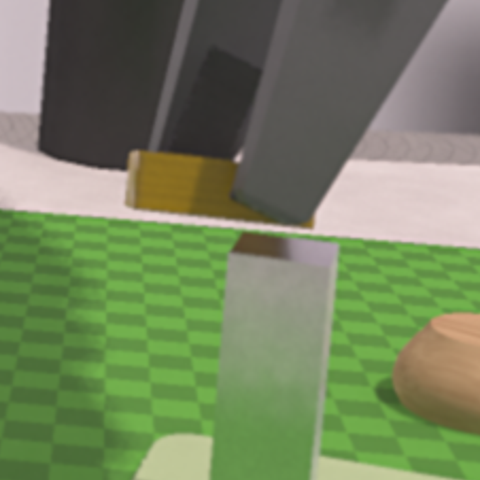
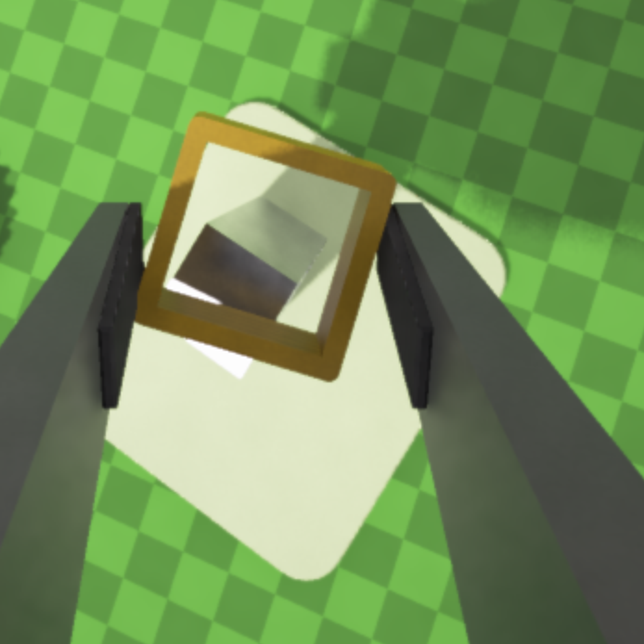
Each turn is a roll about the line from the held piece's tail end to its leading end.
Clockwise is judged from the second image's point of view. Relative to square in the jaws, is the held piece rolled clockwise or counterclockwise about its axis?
clockwise
